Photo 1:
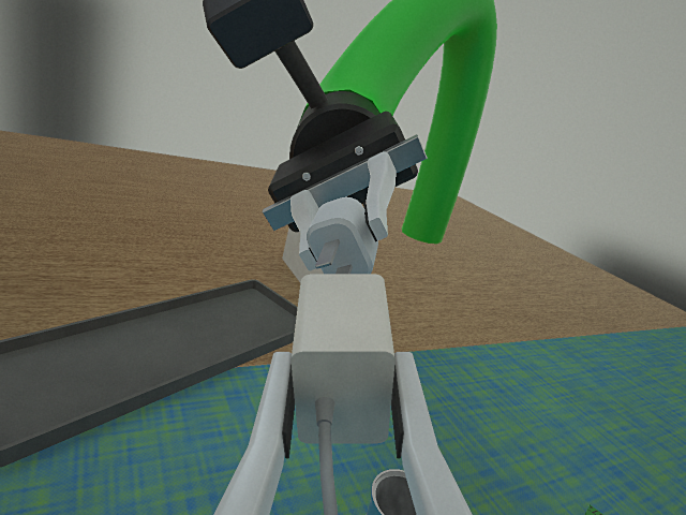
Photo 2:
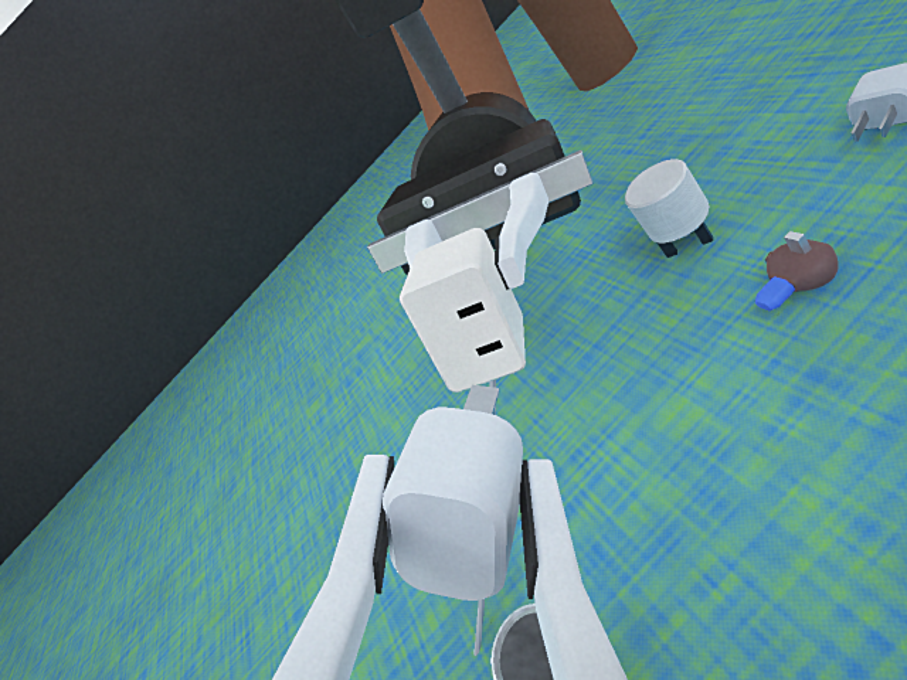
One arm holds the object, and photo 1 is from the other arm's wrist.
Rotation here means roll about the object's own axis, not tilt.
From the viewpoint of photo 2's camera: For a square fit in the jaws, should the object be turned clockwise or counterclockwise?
clockwise
